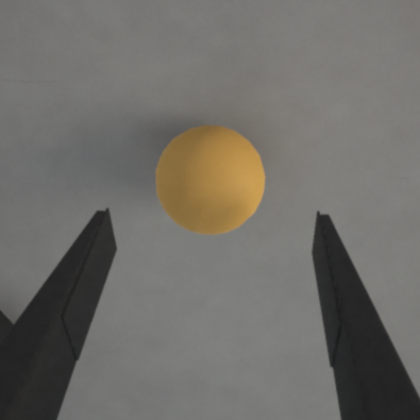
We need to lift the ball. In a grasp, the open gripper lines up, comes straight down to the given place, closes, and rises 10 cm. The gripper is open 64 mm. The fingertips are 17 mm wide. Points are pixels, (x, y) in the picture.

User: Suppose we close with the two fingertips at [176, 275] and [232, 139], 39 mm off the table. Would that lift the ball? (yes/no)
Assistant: no
